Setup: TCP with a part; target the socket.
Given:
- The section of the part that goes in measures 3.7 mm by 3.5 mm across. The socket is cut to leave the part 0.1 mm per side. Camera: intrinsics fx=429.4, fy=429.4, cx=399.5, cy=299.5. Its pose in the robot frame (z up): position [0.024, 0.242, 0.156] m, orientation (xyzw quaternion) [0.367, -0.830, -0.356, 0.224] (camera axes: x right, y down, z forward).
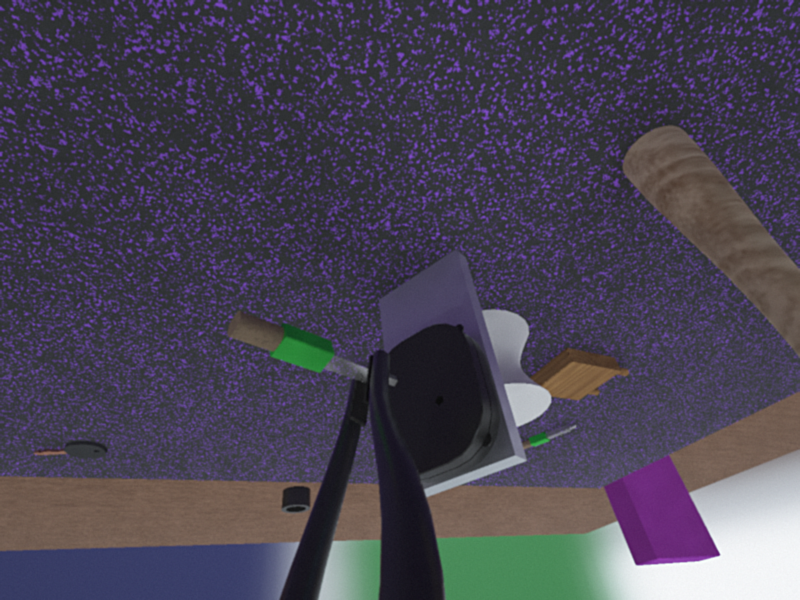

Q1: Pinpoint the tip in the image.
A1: (394, 381)
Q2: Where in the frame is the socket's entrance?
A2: (439, 400)
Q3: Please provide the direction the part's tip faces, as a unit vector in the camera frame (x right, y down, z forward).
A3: [0.73, 0.38, 0.57]
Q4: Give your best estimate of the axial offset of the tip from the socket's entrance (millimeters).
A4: 23.8 mm
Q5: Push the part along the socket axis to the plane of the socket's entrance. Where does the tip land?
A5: (434, 401)
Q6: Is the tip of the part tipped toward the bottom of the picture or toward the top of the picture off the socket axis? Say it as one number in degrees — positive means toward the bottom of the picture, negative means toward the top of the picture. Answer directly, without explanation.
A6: -5
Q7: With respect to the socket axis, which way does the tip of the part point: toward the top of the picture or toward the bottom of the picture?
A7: Up
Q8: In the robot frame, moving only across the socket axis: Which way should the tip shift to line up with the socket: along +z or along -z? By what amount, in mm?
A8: +z, 0.5 mm
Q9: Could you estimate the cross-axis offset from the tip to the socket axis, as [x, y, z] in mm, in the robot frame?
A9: [0.0, -2.3, 0.5]
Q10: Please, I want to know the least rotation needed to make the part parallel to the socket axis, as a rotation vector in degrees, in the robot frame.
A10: [0, 0, -7]
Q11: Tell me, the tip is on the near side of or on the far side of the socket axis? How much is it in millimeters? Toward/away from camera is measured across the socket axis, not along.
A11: Far side, 2.0 mm
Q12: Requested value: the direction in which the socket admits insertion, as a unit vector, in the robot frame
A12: [-1.00, -0.02, 0.00]
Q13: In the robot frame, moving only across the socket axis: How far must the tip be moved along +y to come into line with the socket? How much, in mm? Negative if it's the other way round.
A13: -2.3
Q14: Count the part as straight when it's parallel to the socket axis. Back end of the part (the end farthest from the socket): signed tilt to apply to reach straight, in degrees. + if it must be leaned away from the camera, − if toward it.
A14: -5°
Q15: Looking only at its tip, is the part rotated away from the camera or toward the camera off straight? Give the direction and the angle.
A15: Toward the camera, 5°
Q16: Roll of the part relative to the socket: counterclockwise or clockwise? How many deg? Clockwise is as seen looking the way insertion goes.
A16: Hard to tell from this view: somewhere between 8° clockwise and 23° counterclockwise. I'd look again from closer, or from another side.
